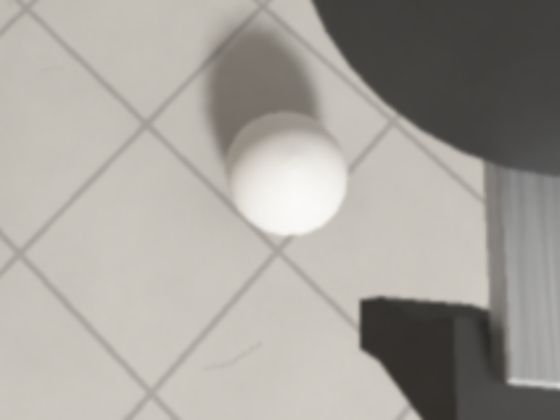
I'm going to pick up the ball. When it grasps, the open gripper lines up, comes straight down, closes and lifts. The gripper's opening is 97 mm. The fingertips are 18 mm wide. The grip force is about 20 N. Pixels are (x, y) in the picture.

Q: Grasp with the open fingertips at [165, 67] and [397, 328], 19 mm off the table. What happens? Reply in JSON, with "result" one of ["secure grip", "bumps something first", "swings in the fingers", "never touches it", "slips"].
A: {"result": "secure grip"}
